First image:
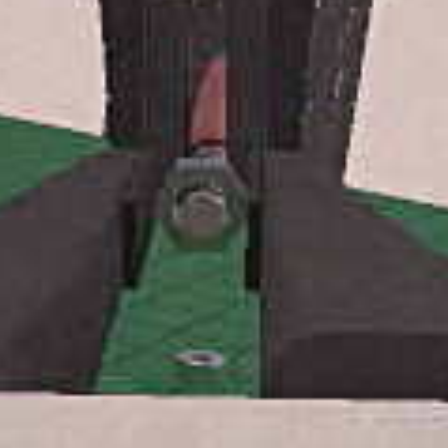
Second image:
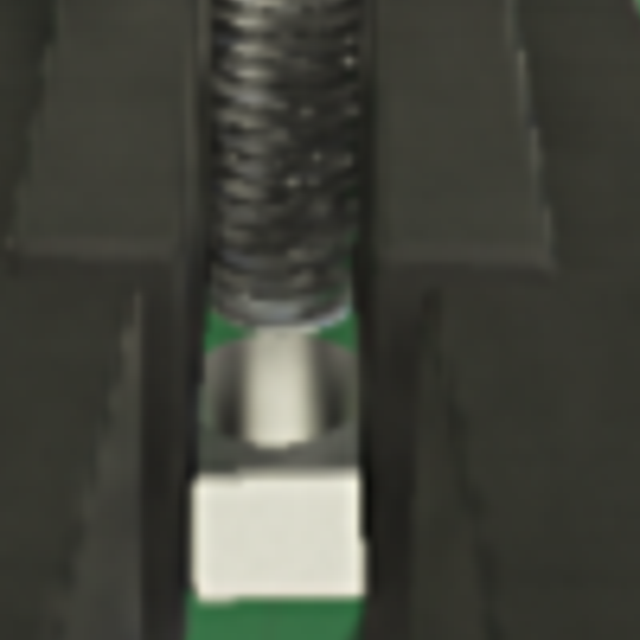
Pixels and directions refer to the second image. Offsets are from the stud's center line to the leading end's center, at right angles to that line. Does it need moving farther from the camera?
Yes.

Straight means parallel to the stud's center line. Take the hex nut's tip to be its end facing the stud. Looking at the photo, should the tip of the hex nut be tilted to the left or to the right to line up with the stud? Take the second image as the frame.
To the right.

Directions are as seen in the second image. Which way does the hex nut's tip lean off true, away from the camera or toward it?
Away

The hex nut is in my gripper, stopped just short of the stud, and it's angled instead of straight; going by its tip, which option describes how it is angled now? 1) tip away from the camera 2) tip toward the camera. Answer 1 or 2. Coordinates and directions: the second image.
1

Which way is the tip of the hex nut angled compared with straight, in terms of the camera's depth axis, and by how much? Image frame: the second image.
Away from the camera, 3°
